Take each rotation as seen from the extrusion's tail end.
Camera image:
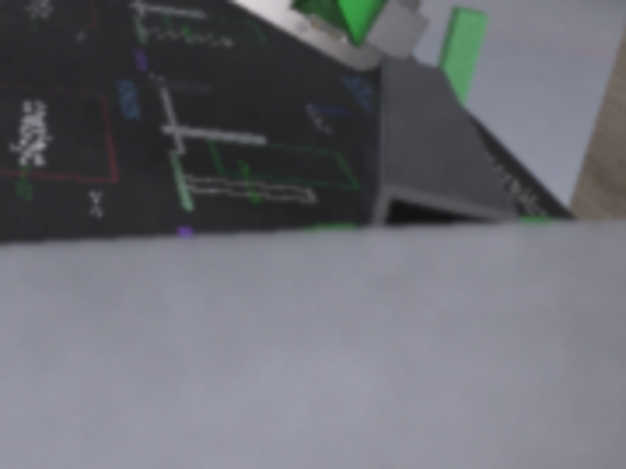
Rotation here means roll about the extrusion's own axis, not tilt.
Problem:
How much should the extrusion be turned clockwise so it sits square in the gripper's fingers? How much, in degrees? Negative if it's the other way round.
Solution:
-16
